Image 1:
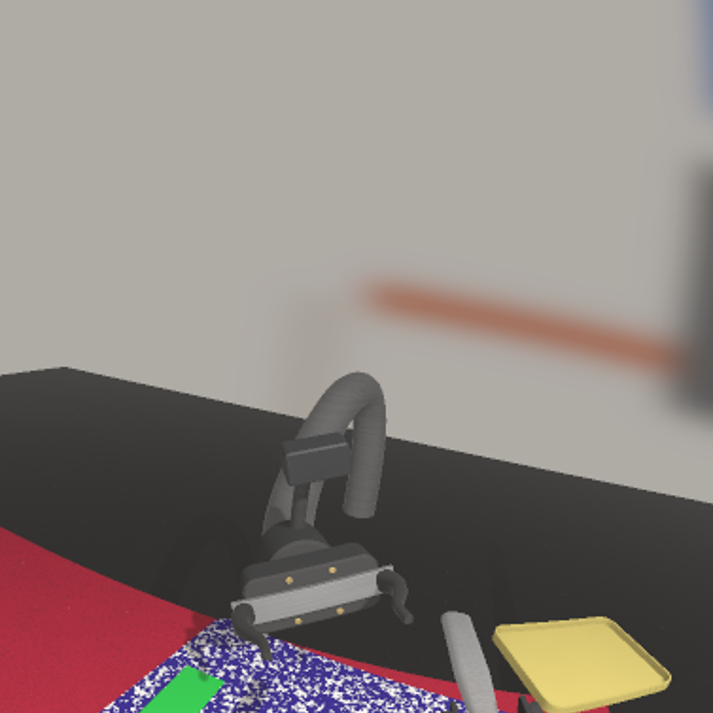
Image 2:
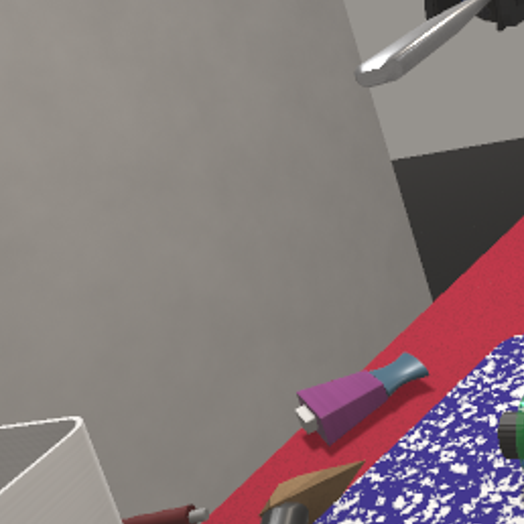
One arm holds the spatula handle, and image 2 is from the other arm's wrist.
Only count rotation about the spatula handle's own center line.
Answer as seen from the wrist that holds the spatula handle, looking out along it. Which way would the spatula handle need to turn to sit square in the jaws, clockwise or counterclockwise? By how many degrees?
13 degrees counterclockwise
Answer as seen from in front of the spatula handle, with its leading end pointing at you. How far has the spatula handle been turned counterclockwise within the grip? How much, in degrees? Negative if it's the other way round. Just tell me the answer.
13
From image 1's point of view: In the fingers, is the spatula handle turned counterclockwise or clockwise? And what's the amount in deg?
13 degrees clockwise
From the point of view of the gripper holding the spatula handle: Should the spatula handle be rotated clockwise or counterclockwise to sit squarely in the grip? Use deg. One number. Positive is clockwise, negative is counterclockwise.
-13
